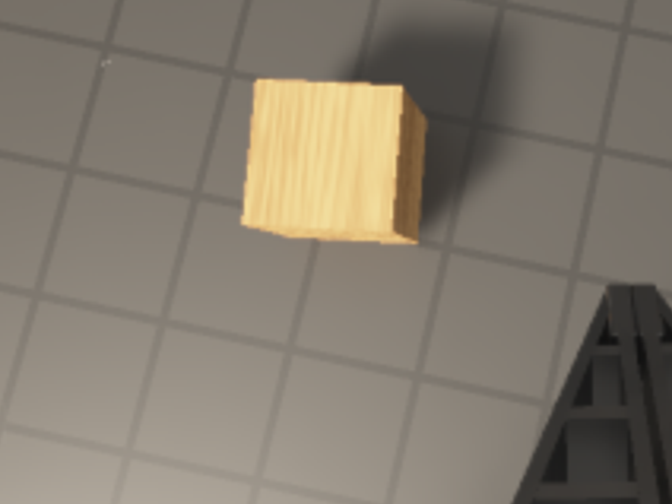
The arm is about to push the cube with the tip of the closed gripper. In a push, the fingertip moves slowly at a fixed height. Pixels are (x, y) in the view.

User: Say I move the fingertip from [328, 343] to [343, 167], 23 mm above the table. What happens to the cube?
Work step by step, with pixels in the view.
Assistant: In the view, it goes mostly up.
The center of mass is at [342, 167].
The push's line passes through the center of mass.
Pushing up, through the center of mass, slides it with almost no turn.
Answer: It slides along with almost no turn.
